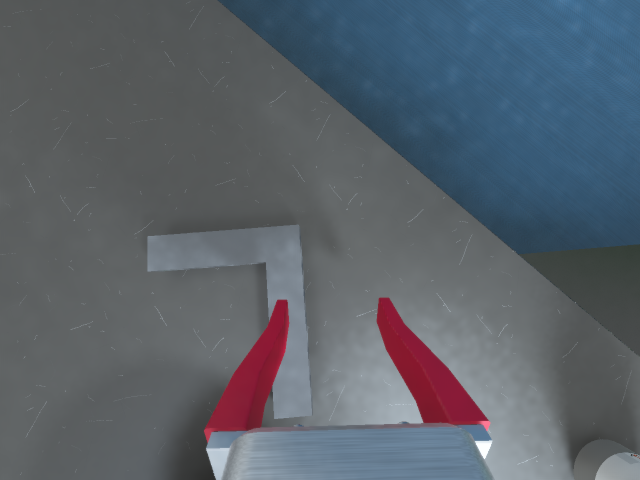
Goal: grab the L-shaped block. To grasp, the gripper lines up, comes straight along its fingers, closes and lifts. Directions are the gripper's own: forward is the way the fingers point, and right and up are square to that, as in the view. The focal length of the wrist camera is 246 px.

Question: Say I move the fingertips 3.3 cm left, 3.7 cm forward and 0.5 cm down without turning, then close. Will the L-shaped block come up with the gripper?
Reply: Yes

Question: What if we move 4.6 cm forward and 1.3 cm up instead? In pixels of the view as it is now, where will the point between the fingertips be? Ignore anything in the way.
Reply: [329, 261]

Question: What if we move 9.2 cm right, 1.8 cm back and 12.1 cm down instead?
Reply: [449, 446]
